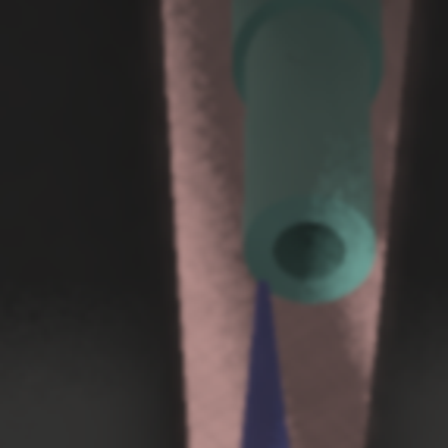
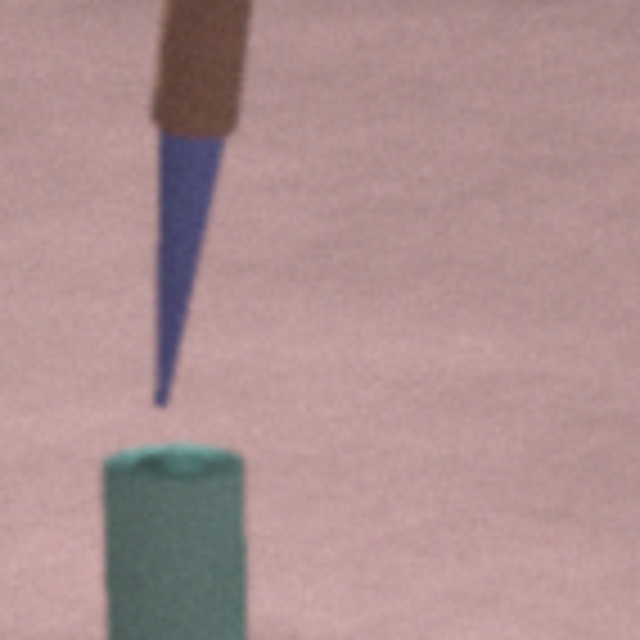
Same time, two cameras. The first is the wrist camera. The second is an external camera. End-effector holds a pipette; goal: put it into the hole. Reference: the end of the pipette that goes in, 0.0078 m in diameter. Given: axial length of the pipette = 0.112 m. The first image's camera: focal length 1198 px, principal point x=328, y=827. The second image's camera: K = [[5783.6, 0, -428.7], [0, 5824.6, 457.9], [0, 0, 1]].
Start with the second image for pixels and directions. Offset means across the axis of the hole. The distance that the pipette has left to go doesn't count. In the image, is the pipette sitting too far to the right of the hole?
No
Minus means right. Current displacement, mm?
1.2 mm
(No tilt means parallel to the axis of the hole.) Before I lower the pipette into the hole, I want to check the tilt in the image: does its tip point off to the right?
No
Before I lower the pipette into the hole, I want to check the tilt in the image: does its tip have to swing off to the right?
Yes
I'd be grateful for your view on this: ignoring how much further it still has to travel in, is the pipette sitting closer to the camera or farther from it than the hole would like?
closer
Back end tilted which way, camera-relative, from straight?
Away from the camera.
